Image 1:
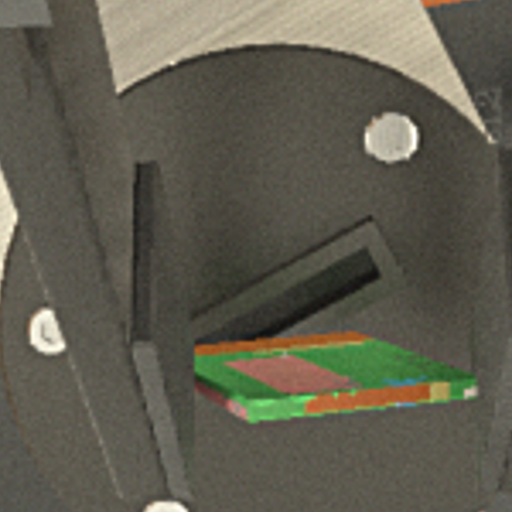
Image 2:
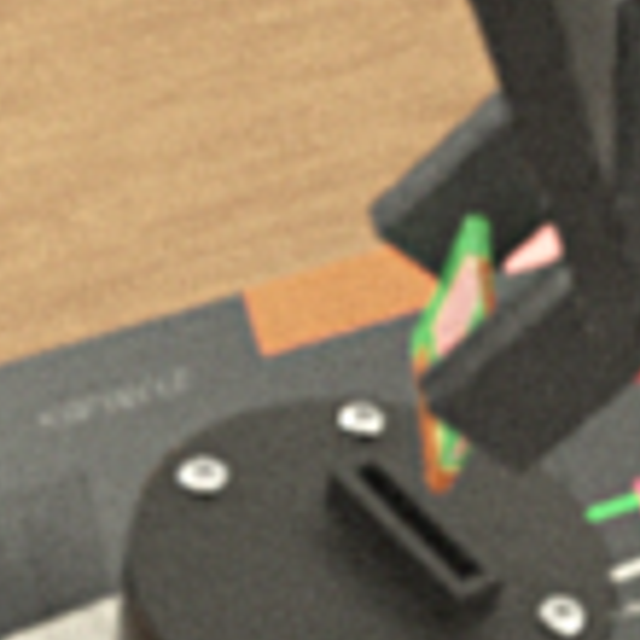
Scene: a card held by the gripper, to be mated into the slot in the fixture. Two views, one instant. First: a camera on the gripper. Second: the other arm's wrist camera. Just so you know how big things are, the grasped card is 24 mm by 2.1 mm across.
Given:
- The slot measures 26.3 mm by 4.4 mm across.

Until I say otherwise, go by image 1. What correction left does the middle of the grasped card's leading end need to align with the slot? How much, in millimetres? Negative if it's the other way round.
-2.3

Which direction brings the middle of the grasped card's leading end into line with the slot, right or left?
right

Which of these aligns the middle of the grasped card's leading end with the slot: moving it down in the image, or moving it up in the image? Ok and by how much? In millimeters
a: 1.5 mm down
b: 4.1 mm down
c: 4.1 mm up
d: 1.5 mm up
d

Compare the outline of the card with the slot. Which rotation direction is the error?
Clockwise

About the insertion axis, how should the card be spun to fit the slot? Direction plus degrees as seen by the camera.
CCW 27°

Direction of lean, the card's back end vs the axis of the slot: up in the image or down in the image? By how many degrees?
up, 1°

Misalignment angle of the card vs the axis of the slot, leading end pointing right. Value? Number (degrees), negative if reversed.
-22

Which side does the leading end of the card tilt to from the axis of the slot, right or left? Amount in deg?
left, 22°
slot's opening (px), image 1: (279, 313)
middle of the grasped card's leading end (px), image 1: (255, 349)
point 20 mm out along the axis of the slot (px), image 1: (275, 339)
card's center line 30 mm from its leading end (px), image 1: (358, 395)
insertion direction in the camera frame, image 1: [0.07, -0.27, 0.96]
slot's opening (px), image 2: (417, 519)
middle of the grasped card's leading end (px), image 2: (427, 415)
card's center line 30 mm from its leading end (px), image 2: (484, 306)
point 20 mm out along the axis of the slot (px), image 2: (443, 415)
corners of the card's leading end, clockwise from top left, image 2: (411, 340), (425, 341), (444, 493), (429, 493)
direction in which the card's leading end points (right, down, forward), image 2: [-0.36, 0.46, 0.81]
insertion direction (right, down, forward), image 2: [-0.27, 0.76, 0.59]
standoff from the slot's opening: 18.0 mm
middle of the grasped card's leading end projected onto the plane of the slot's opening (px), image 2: (404, 508)
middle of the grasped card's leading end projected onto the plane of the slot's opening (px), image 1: (260, 325)

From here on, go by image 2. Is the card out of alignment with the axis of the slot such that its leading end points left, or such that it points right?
left

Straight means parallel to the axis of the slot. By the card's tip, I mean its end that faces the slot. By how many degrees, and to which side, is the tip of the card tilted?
7° to the left

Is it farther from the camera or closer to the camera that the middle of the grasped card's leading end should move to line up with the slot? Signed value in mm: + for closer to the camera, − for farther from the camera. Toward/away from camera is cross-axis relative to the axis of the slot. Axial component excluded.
1.7

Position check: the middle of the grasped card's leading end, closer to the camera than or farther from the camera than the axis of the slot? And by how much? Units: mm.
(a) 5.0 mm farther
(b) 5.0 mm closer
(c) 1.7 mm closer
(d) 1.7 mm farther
d
